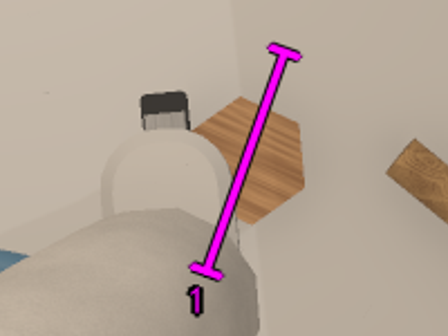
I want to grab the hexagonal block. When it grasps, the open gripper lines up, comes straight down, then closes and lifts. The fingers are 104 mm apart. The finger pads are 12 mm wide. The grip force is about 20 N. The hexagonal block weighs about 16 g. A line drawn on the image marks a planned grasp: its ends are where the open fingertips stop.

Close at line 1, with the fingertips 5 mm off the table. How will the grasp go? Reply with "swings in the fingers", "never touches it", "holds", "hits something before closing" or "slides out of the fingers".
holds
